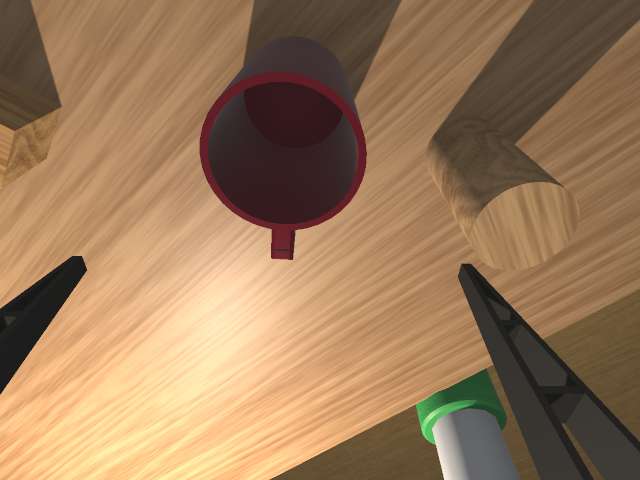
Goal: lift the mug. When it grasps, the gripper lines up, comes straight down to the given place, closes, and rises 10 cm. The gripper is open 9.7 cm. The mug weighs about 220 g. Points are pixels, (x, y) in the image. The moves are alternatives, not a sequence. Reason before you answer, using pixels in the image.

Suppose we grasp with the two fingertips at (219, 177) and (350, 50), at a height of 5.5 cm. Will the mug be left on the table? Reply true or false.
Way in: clear.
The fingers overlap it by 4.8 cm from their tips.
Width at the pads: 7.0 cm
Once gripped, the pads press on it head-on.
Weight: about 220 g
Center of mass: (290, 131), 1.4 cm horizontally from the middle of where it's gripped
The pads can hold that.
Answer: false

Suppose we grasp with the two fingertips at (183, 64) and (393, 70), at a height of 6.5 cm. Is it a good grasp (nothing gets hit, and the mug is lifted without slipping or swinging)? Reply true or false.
Way in: clear.
The fingers overlap it by 3.8 cm from their tips.
They meet a corner or a slope.
That's too steep for friction to hold.
Answer: false

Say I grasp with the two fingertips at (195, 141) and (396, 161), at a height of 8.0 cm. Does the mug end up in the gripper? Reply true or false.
Way in: clear.
The fingers overlap it by 2.3 cm from their tips.
Width at the pads: 6.9 cm
Once gripped, the pads press on it head-on.
Weight: about 220 g
Center of mass: (290, 131), 0.3 cm horizontally from the middle of where it's gripped
The pads can hold that.
Answer: true

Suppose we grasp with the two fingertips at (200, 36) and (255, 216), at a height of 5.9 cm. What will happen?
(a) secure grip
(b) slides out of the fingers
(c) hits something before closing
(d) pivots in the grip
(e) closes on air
Way in: clear.
The fingers overlap it by 4.4 cm from their tips.
They meet a corner or a slope.
That's too steep for friction to hold.
Answer: b

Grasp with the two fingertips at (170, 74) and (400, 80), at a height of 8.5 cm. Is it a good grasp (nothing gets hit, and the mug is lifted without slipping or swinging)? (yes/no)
Way in: clear.
The fingers overlap it by 1.8 cm from their tips.
They meet a corner or a slope.
That's too steep for friction to hold.
Answer: no

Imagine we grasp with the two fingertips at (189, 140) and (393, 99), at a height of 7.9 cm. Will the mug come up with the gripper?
Way in: clear.
The fingers overlap it by 2.4 cm from their tips.
Width at the pads: 6.9 cm
Once gripped, the pads press on it about 10° from head-on.
Weight: about 220 g
Center of mass: (290, 131), 1.7 cm horizontally from the middle of where it's gripped
The pads can hold that.
Answer: Yes.
